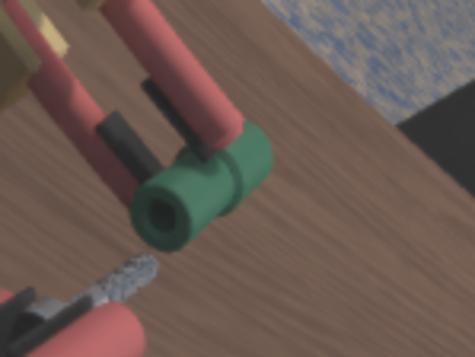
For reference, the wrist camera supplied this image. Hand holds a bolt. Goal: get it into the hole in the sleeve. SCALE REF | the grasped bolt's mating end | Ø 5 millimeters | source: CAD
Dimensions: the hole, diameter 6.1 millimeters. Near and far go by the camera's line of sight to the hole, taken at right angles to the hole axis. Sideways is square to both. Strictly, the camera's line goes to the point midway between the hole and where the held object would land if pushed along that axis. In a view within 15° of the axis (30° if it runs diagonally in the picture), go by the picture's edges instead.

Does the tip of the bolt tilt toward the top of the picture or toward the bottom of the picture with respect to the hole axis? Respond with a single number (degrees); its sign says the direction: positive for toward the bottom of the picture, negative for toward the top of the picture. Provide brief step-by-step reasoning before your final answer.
Tip at (146,265)
10 mm back along its center line: (117,285)
If it were straight, that would be at (119,291)
The difference has a component of 5.5 px toward the top of the picture
At about 6.25 px/mm, that's 5.5 / 6.25 = 0.9 mm
Its tail end leans asin(0.9 / 10) = 5° that way, so its tip points toward the bottom of the picture
Answer: 5
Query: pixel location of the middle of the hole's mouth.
(159,219)
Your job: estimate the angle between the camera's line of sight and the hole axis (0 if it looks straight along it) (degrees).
36°
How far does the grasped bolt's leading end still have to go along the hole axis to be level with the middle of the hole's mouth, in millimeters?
10.9 mm
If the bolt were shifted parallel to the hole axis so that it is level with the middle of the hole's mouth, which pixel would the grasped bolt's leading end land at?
(173,240)
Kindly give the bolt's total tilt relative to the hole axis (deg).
6°
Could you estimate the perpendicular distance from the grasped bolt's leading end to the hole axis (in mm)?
4.7 mm
